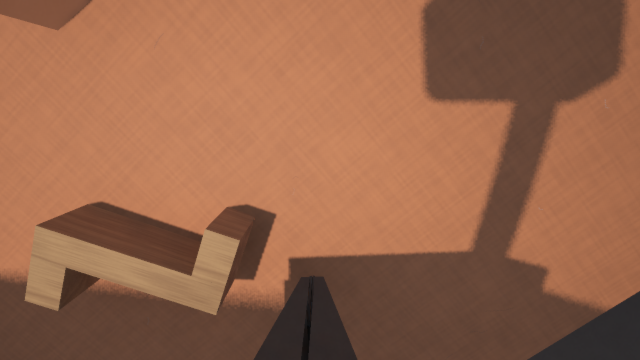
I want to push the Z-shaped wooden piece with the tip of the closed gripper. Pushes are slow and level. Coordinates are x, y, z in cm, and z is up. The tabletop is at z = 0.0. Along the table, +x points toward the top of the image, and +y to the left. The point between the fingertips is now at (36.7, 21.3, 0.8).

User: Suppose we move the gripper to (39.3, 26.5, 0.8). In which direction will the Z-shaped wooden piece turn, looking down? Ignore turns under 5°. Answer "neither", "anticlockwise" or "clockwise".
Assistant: anticlockwise
